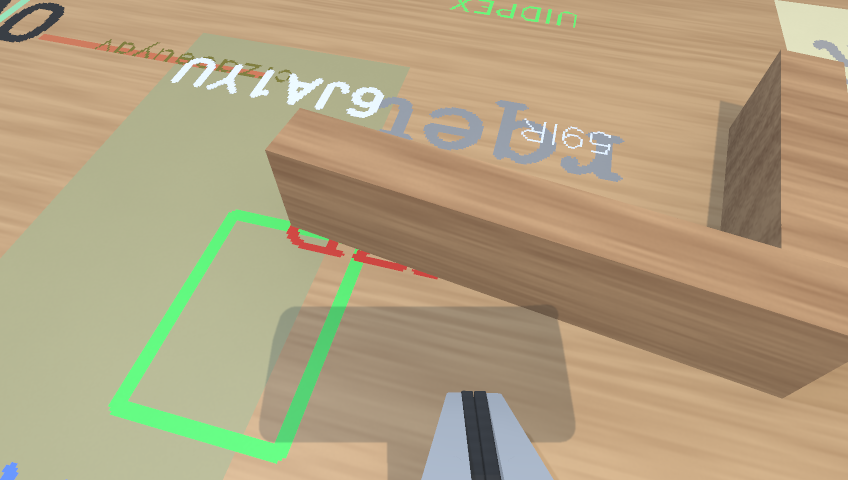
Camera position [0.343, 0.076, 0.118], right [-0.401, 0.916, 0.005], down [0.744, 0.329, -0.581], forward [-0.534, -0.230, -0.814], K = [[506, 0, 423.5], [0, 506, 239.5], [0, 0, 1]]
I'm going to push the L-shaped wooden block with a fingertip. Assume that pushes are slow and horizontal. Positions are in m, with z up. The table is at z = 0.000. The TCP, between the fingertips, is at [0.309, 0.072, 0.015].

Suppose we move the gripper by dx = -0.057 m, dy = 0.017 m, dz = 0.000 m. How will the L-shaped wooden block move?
It slides along with almost no turn.

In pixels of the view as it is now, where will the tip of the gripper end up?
[614, 227]
